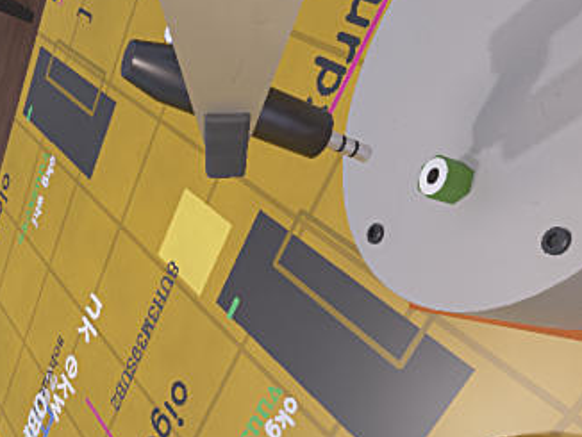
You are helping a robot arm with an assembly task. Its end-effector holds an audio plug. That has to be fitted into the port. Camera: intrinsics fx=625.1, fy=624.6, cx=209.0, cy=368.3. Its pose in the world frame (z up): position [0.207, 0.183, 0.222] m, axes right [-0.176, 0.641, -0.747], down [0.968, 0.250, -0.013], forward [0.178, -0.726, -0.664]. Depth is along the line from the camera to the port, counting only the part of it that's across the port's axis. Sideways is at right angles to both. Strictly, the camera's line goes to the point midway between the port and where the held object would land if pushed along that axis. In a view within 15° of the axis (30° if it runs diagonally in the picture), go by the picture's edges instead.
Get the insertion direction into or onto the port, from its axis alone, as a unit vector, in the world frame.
[-0.01, 0.26, -0.97]
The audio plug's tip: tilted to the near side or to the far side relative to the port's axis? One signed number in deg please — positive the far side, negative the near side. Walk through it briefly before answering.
If it were straight, the audio plug would be seen about 53° from end-on
It's seen about 52° from end-on
Its rear end leans 53 - 52 = 1° to the near side, so its tip points to the far side
Answer: 1
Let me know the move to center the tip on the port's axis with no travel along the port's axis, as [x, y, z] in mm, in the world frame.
[0.5, 0.0, 0.0]
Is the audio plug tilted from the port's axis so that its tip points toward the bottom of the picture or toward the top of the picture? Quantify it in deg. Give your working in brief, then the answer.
Tip at (367, 154)
50 mm back along its center line: (157, 70)
If it were straight, that would be at (150, 91)
The difference has a component of 22.0 px toward the top of the picture
At about 6.16 px/mm, that's 22.0 / 6.16 = 3.6 mm
Its rear end leans asin(3.6 / 50) = 4° that way, so its tip points toward the bottom of the picture
Answer: 4 degrees down
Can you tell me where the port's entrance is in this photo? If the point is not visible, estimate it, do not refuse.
(433, 176)
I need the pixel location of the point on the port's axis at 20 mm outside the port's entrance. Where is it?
(364, 156)
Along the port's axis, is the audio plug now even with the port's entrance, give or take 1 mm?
No
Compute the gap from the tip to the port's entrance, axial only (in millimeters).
19.3
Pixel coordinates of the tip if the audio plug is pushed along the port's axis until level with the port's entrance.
(433, 174)
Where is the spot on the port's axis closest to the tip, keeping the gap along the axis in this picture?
(367, 157)
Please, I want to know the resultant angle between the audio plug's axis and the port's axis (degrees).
4
